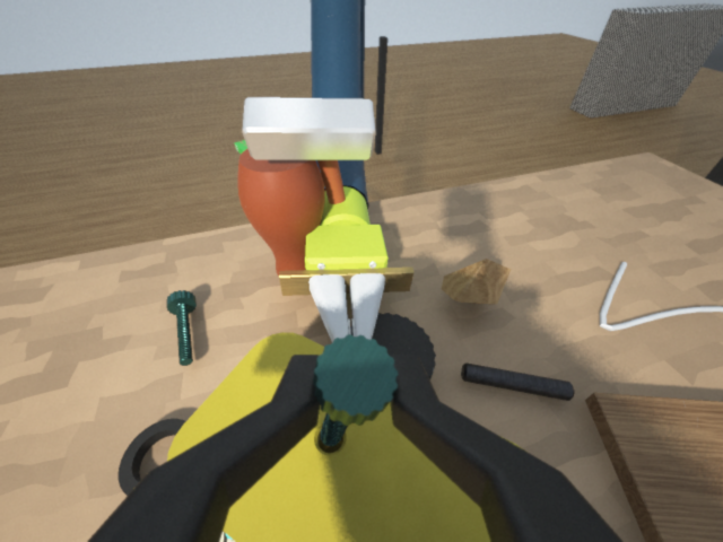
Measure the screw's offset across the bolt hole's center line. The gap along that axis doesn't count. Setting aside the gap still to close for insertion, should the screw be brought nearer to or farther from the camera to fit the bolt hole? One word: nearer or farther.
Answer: nearer
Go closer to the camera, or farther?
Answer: Closer.
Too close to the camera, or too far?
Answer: Too far.
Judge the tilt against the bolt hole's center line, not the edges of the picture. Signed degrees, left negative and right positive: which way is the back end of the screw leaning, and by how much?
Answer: +8°
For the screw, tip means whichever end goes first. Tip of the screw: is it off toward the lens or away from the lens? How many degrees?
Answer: Away from the lens, 7°
